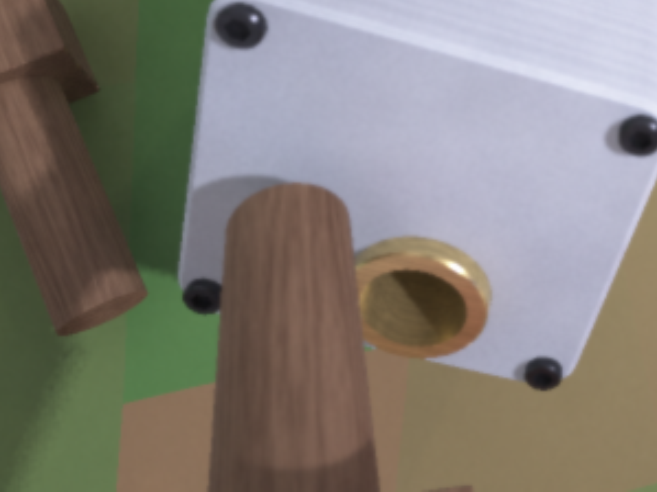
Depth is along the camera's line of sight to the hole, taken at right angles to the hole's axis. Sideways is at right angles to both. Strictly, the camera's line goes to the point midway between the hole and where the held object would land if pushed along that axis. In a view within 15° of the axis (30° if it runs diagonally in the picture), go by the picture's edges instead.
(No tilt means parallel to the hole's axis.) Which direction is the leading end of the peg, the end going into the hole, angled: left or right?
left
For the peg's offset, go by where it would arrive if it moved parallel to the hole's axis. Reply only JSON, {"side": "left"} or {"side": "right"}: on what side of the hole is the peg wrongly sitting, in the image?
{"side": "left"}
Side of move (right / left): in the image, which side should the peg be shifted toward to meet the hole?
Right
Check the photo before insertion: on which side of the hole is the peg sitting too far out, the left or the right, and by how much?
The left, 22.6 mm
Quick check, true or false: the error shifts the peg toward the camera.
True
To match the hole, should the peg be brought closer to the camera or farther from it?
Farther
